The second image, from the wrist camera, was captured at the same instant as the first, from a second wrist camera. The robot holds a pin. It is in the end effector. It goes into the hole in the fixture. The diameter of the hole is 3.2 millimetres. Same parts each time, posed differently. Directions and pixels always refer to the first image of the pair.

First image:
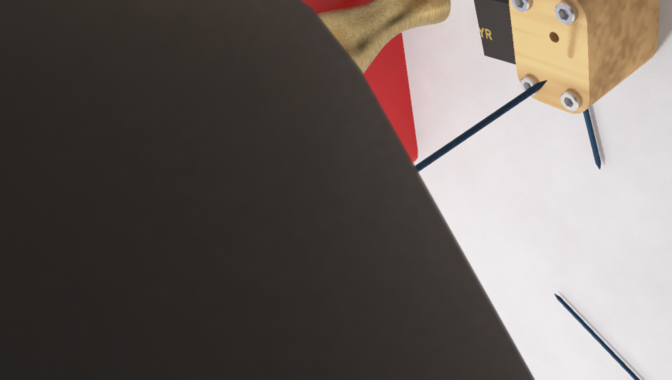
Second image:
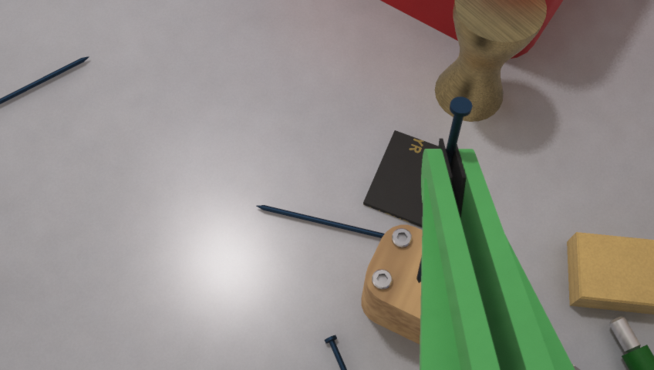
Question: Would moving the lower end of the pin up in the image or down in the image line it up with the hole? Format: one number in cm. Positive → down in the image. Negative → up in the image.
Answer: -0.8
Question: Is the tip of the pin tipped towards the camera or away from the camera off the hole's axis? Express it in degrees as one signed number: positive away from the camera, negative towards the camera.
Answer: -9
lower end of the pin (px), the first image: (546, 80)
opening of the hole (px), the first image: (554, 37)
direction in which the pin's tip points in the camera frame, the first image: [0.82, -0.55, 0.17]

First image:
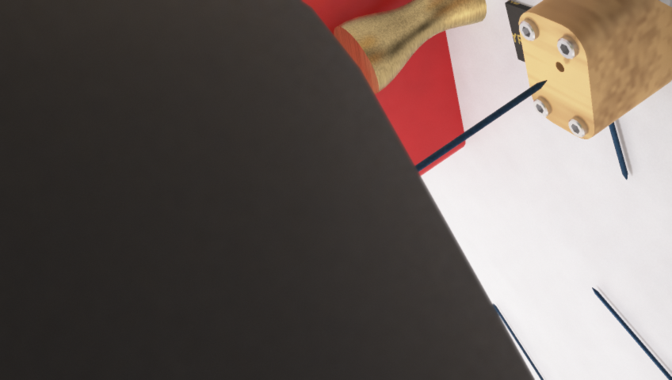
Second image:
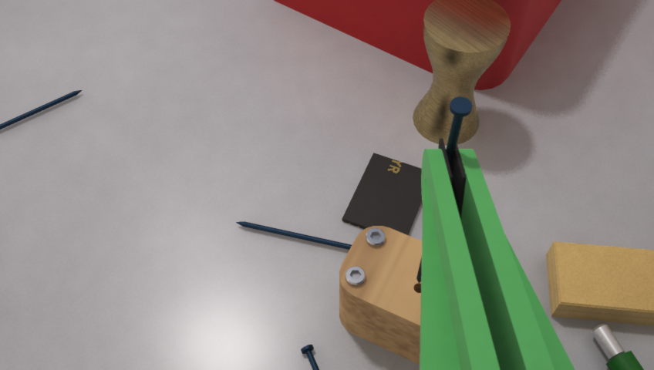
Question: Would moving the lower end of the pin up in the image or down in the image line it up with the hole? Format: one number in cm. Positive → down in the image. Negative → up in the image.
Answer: -0.1
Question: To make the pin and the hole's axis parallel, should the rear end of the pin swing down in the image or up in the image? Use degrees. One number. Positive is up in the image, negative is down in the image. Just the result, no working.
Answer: 0
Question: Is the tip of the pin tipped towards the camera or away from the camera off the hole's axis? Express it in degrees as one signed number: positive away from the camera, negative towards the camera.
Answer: 0
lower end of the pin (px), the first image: (546, 80)
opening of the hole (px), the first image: (559, 67)
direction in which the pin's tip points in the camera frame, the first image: [0.82, -0.55, 0.17]

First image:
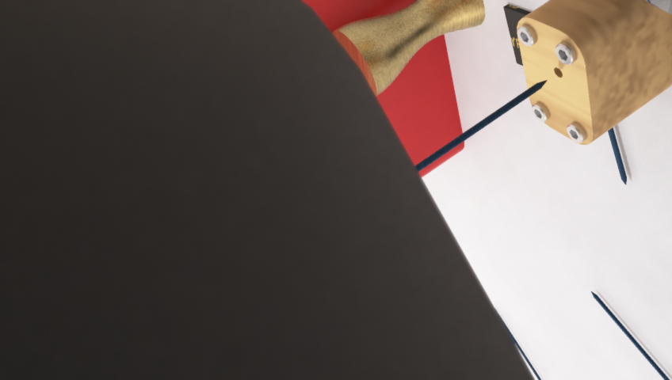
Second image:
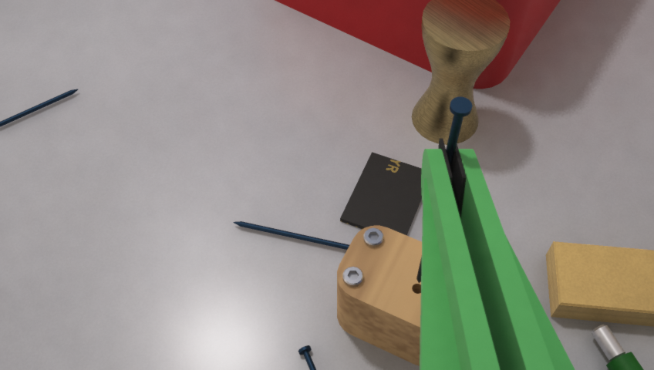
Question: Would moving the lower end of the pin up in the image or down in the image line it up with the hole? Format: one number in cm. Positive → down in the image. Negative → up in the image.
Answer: 0.0
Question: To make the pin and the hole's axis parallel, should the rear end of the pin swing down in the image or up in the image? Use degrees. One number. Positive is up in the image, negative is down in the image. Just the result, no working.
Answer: 0
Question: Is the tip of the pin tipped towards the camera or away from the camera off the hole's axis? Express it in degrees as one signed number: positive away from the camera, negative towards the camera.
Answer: 0
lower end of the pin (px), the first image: (546, 80)
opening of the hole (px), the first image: (558, 72)
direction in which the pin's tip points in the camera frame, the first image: [0.82, -0.55, 0.17]
